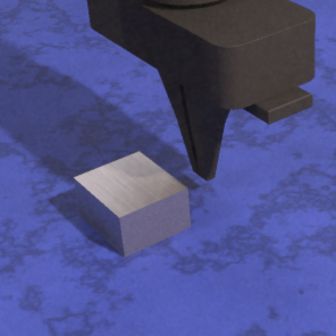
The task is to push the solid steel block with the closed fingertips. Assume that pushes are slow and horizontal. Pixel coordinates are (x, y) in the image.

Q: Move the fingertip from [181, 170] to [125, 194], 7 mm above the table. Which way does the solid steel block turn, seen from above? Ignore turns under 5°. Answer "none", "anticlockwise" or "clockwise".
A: anticlockwise
